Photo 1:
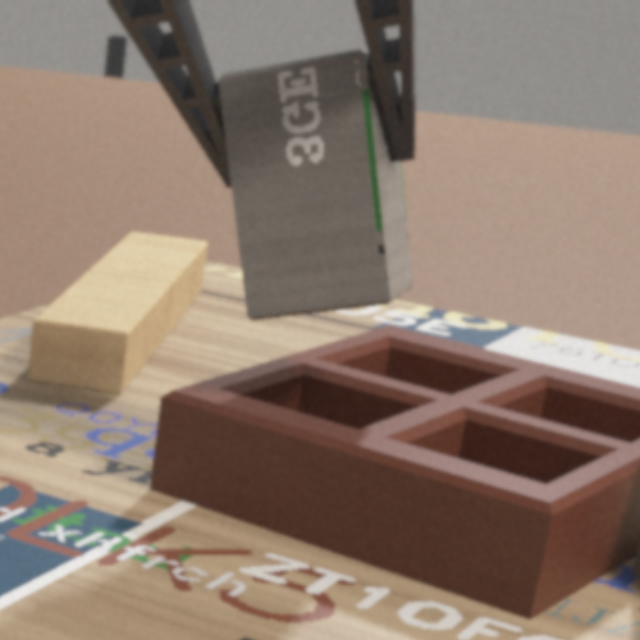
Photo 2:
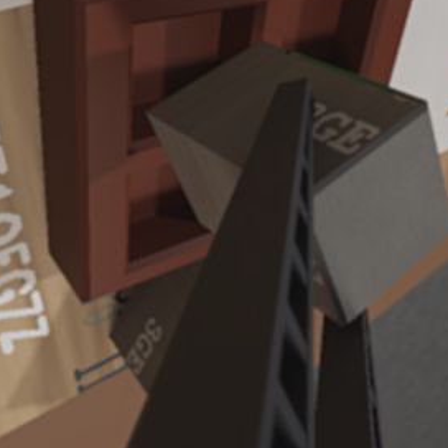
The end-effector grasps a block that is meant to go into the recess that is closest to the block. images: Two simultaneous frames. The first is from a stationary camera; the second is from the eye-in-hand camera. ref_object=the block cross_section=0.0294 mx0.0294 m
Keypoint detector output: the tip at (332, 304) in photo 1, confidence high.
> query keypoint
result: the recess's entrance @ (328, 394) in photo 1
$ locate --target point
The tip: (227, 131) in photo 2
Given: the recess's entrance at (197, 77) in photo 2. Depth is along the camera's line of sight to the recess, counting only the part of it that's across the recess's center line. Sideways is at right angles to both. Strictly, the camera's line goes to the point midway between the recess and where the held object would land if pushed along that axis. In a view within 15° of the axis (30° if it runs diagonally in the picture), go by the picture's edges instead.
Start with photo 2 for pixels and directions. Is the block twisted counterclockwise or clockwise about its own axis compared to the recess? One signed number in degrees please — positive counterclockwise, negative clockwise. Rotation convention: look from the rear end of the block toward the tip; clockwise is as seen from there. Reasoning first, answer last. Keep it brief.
Across its tip, its midline runs from (175, 166) to (276, 98)
Matched to the recess, that would run from (170, 147) to (280, 116)
So it's rolled about 19° counterclockwise
So: 19
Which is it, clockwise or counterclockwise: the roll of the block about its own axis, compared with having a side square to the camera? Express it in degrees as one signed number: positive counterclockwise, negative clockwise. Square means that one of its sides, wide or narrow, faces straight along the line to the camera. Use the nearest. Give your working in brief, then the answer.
Across its tip, its midline runs from (175, 166) to (276, 98)
Square to the camera, that would run from (197, 187) to (258, 75)
So it's rolled about 33° clockwise
So: -33
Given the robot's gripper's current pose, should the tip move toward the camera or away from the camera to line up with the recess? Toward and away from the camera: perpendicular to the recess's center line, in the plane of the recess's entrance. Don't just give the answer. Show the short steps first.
Photo 2: tip at (227, 131), recess at (197, 77)
Photo 1: tip at (332, 304), recess at (328, 394)
Let g be the gap along the axis, d the offset away from photo 2's camera, and s the offset downward in photo 2
s ≈ 3.7 mm
In photo 2 it looks 12.4 mm out along the axis: 0.7 g + 0.71 d - 0.01 s = 12.4
In photo 1 it looks -2.2 mm across the axis (right is positive): 0.98 d + 0.22 s = -2.2
Solving: g = 20.9 mm, d = -3.1 mm
So: Away
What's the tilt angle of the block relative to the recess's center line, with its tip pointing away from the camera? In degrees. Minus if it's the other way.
13
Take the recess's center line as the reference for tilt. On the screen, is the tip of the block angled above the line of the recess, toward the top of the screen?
No
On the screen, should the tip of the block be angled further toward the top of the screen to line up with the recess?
Yes
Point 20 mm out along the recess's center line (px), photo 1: (342, 304)
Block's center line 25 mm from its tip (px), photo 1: (319, 186)
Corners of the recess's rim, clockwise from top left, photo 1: (229, 389), (304, 366), (426, 399), (355, 425)
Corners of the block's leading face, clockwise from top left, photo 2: (149, 111), (257, 44), (294, 147), (199, 215)
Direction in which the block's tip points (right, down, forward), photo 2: [-0.65, -0.33, 0.69]
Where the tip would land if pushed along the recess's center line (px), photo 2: (179, 82)
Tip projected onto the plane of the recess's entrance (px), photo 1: (317, 398)
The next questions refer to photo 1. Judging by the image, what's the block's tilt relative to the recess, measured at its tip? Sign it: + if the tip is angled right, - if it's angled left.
15°
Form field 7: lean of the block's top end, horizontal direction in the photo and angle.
Left, 15°
